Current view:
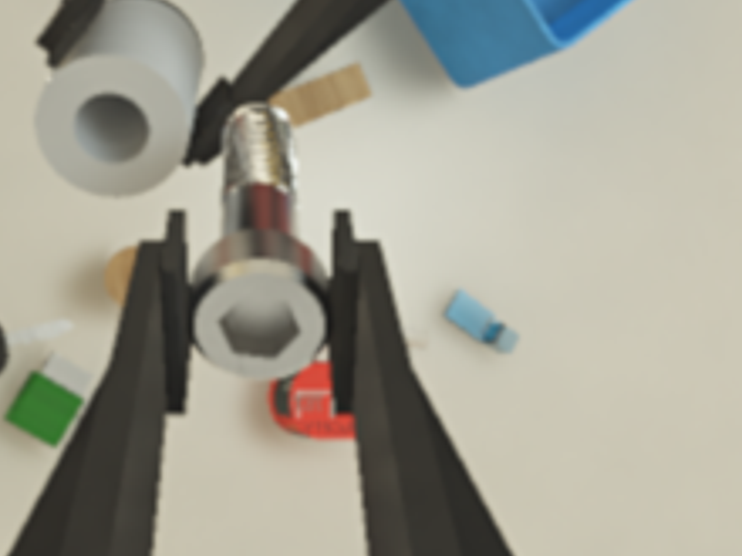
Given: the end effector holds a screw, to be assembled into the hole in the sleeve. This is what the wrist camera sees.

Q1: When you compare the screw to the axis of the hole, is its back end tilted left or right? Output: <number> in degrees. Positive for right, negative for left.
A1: 2
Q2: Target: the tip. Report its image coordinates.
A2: (259,133)
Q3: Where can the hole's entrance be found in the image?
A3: (111,128)
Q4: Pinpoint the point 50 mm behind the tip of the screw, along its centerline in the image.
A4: (259,296)
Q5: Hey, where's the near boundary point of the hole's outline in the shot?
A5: (117,93)
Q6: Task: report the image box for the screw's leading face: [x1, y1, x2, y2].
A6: [225, 103, 292, 163]
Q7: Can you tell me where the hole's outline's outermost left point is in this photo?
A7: (73,120)
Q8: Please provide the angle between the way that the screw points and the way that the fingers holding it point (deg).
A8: 0°
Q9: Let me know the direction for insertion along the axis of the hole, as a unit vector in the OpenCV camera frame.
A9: [0.05, -0.45, 0.89]
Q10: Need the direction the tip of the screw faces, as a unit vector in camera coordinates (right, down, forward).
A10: [0.02, -0.49, 0.87]
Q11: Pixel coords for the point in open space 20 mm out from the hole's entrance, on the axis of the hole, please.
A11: (92,178)
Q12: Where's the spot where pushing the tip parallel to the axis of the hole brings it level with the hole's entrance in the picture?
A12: (259,132)
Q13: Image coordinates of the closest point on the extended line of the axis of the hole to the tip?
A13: (111,129)
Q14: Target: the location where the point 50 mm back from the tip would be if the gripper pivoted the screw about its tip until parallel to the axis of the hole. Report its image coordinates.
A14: (249,285)
